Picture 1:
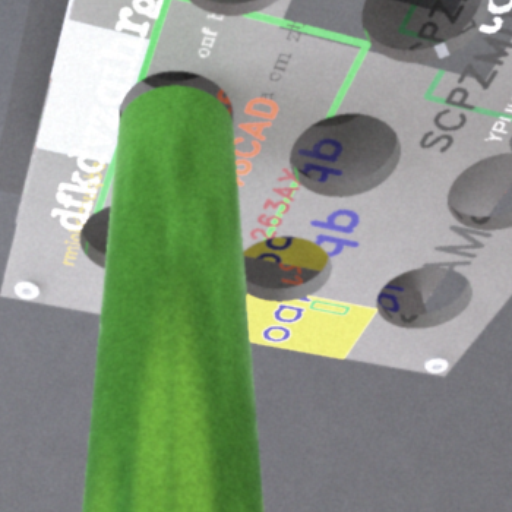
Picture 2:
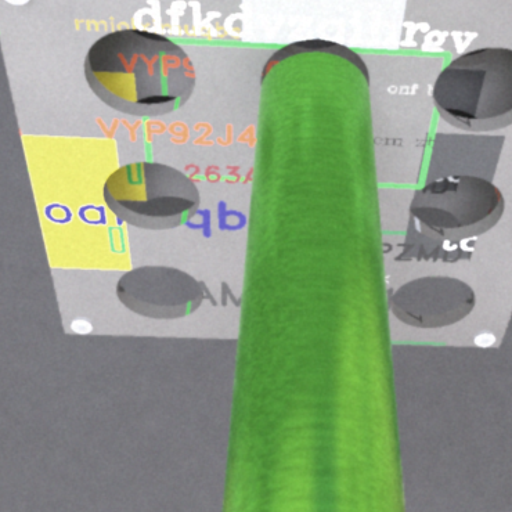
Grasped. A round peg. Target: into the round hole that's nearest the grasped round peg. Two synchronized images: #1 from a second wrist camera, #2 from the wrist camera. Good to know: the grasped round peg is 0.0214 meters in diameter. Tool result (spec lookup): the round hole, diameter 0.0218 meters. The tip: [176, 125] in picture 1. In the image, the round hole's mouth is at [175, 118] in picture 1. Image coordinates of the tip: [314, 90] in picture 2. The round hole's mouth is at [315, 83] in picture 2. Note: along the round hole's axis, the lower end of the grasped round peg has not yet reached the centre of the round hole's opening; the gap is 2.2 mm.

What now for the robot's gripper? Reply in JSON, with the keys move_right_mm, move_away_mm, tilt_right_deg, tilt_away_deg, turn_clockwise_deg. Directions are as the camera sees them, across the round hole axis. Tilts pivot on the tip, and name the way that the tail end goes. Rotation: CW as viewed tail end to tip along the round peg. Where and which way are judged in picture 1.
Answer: {"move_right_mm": 0.0, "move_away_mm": -0.1, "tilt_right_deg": 0, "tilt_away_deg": 0, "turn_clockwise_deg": 0}
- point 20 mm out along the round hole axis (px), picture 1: [175, 190]
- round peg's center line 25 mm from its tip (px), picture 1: [175, 222]
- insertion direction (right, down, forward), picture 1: [-0.01, -0.62, 0.79]
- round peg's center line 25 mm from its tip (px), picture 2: [314, 180]
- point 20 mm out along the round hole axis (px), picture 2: [315, 151]
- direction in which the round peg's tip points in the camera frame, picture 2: [0.00, -0.62, 0.79]
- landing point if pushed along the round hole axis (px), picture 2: [314, 83]
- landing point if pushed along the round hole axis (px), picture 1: [176, 118]
